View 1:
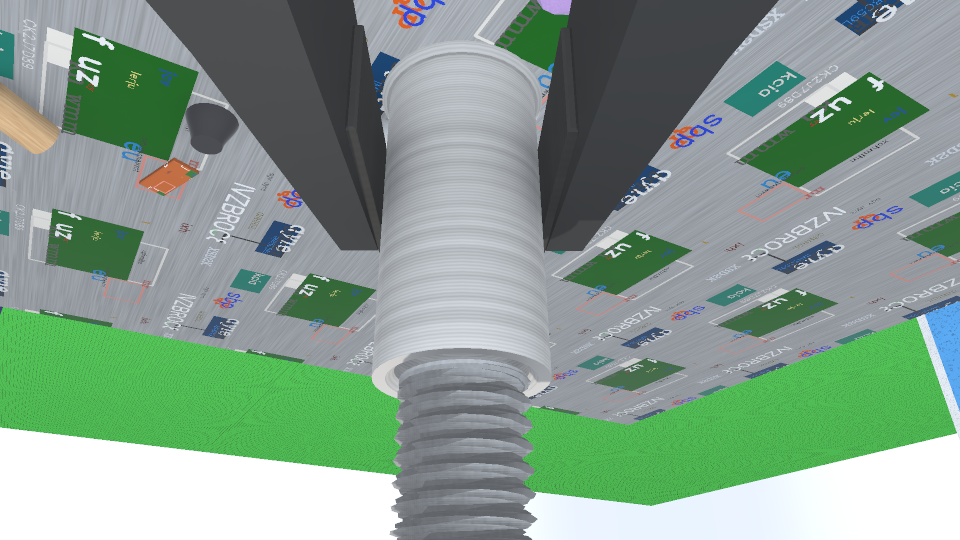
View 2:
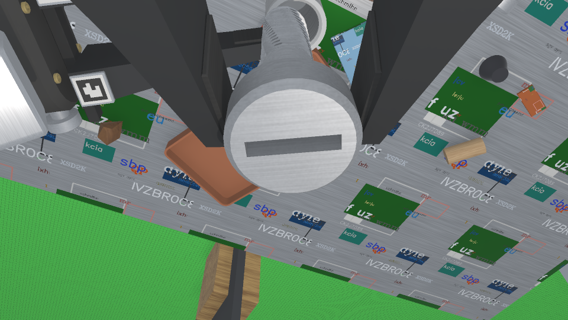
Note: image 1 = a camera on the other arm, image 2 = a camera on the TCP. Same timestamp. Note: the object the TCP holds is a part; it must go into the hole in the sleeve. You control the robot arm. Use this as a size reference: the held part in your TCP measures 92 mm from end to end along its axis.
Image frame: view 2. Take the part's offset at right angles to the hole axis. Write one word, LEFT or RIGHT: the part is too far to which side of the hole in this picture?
LEFT
